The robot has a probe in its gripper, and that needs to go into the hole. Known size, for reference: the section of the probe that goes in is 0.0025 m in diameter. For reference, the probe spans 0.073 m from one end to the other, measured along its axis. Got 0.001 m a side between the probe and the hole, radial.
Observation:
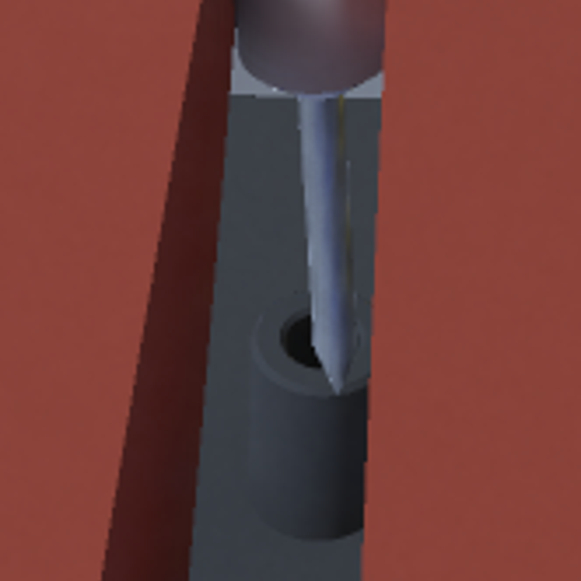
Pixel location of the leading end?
(338, 391)
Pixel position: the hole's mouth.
(322, 337)
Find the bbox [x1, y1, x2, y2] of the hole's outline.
[285, 309, 359, 365]
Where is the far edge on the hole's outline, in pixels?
(323, 309)
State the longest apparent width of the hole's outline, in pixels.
75
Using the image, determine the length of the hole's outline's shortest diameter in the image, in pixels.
56
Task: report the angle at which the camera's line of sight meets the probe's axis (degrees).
45
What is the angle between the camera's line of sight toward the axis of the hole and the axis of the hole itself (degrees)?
43
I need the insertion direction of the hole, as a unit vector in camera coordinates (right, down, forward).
[-0.05, 0.84, 0.54]
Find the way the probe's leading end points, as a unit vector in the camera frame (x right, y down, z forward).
[0.02, 0.87, 0.50]
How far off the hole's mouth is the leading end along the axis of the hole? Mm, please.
2 mm
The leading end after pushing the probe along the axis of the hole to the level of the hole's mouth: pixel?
(337, 411)
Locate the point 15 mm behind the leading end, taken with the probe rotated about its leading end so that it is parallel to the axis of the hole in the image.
(345, 207)
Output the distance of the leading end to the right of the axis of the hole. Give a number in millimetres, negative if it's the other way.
1
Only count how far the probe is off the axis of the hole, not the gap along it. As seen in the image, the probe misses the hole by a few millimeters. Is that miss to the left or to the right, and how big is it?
To the right, 1 mm
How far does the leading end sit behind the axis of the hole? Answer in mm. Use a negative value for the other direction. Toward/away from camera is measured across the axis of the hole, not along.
-6
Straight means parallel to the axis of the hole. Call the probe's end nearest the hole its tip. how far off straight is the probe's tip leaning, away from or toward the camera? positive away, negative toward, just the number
-3°
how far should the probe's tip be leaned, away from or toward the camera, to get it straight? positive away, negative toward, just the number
+3°
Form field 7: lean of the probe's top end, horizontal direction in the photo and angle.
Left, 4°
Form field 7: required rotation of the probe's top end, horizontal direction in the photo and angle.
Right, 4°
